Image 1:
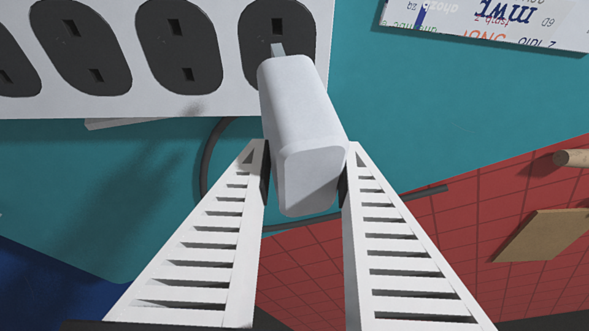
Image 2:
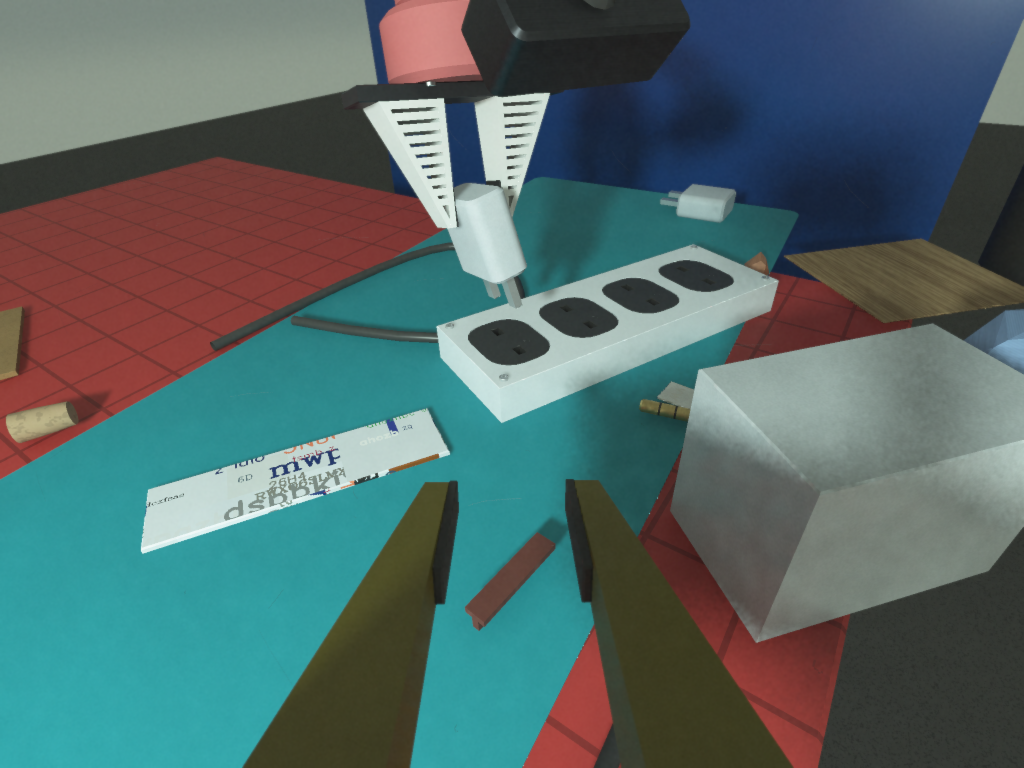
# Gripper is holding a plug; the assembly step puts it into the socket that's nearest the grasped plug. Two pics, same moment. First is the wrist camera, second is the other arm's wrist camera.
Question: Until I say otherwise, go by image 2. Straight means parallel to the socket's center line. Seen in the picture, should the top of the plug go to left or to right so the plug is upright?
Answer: right
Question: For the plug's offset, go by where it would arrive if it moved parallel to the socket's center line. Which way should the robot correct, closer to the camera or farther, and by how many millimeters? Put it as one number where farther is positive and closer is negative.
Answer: -1 mm
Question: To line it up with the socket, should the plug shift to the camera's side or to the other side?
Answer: the camera's side
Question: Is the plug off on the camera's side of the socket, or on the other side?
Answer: the other side
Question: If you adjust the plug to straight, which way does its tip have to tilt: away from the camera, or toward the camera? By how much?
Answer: Away from the camera, 4 degrees
